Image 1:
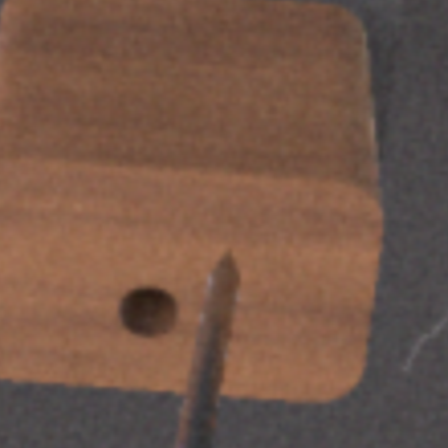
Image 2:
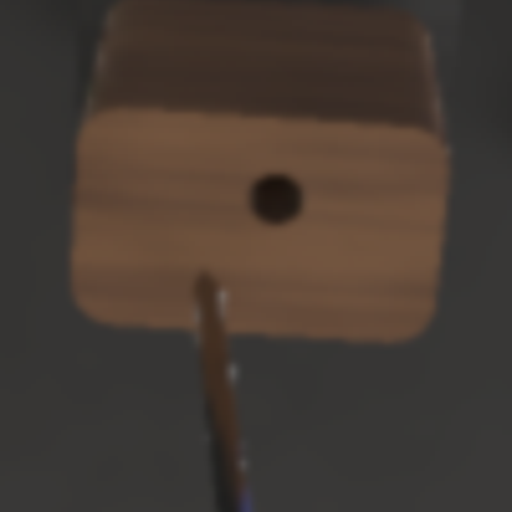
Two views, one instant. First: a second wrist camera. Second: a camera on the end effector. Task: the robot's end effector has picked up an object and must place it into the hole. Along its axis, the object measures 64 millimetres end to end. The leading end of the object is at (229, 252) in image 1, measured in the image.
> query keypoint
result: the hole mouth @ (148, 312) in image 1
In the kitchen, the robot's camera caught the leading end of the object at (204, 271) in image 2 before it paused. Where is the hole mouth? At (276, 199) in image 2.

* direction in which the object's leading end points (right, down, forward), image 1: [0.13, -0.49, 0.86]
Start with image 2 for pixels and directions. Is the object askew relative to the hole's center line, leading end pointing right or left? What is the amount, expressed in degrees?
6 deg left
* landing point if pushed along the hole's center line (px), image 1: (229, 244)
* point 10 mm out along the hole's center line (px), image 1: (144, 387)
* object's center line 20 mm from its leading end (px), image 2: (218, 386)
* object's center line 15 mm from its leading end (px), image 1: (208, 365)
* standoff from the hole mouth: 1.0 mm
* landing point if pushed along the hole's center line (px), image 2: (204, 265)
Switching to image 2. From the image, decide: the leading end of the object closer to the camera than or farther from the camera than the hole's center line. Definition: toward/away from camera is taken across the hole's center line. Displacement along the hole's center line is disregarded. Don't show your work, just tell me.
farther
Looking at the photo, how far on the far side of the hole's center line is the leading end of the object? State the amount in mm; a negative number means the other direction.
+6.9
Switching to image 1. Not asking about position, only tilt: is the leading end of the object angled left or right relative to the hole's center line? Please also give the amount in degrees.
6 deg right
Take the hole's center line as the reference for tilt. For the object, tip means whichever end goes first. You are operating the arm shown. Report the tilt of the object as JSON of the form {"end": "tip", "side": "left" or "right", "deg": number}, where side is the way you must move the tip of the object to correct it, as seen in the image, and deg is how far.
{"end": "tip", "side": "left", "deg": 6}
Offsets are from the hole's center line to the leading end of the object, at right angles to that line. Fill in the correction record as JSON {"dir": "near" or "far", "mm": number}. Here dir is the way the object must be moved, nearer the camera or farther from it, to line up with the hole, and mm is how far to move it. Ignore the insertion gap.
{"dir": "far", "mm": 6.8}
